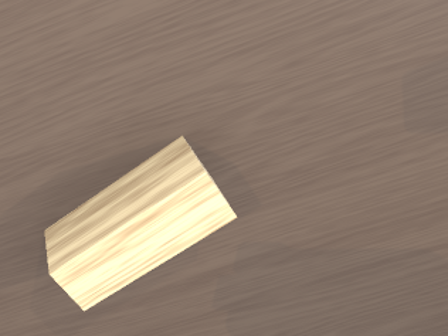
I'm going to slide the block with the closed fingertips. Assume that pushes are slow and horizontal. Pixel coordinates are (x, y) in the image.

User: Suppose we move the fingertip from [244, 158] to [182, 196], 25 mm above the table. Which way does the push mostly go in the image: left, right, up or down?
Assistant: left

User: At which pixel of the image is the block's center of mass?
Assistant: [132, 224]

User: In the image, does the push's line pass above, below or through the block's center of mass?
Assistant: Through it

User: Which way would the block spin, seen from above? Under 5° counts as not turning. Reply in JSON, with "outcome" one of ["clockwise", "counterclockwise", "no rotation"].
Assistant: {"outcome": "no rotation"}
